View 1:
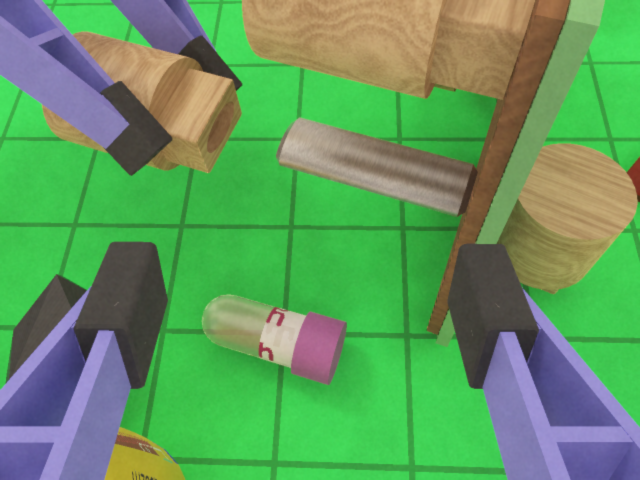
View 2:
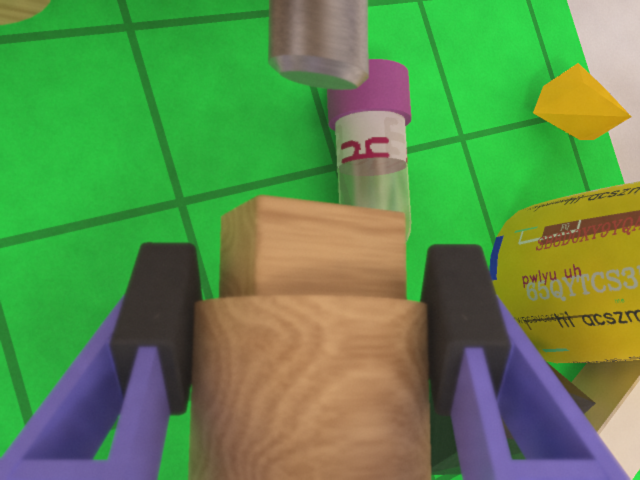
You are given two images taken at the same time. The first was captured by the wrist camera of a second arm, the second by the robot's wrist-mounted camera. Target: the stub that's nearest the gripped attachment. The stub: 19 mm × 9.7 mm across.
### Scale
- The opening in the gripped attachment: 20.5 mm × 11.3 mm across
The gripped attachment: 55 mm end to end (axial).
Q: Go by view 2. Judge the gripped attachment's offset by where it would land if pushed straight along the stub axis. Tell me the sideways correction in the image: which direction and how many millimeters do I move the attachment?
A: Right, 1.1 mm

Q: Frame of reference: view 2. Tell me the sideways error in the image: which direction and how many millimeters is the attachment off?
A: Left, 1.1 mm

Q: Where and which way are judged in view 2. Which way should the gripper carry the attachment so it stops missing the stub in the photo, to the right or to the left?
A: It should carry it to the right.

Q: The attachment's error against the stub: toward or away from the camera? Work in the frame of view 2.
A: Away

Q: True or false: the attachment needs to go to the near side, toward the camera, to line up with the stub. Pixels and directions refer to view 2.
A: True
